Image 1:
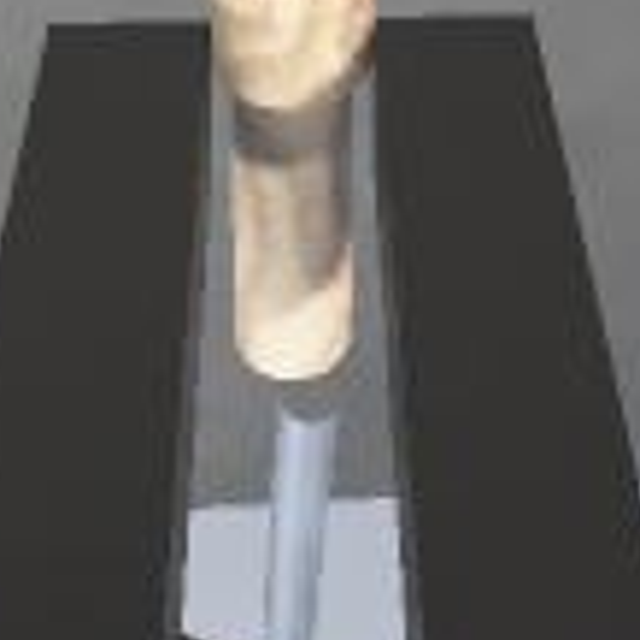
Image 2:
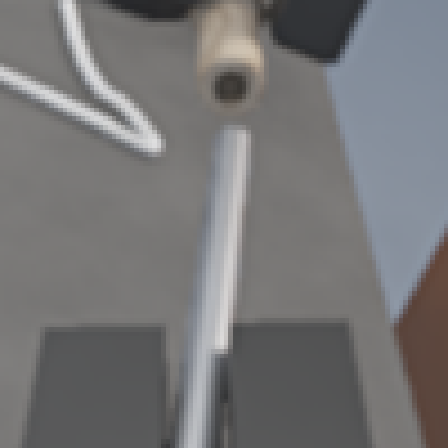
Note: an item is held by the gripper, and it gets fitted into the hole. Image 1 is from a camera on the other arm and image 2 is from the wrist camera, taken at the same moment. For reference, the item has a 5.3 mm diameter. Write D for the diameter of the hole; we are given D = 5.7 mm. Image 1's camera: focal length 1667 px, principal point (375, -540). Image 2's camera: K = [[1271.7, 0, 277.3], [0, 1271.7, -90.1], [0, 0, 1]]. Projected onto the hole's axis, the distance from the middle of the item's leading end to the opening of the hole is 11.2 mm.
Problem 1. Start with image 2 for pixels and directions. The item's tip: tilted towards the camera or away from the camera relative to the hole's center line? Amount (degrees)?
0 degrees
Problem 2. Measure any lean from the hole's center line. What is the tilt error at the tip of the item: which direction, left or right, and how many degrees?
Right, 4°
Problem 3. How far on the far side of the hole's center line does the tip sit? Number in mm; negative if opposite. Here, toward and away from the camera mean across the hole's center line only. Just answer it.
3.5
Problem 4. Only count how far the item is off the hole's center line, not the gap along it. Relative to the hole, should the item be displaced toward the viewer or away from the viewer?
Toward the viewer
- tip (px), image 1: (309, 397)
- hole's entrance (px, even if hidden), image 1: (293, 333)
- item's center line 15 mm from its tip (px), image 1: (299, 513)
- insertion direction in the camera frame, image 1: [0.02, -0.94, -0.35]
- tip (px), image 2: (231, 144)
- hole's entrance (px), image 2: (230, 87)
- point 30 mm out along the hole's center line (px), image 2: (233, 188)
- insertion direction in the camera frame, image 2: [-0.05, -0.30, 0.95]
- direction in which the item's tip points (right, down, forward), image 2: [0.02, -0.29, 0.96]
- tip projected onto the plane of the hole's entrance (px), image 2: (231, 109)
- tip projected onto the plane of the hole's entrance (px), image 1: (309, 302)
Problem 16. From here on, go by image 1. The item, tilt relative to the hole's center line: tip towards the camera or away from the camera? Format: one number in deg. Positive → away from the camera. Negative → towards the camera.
-1
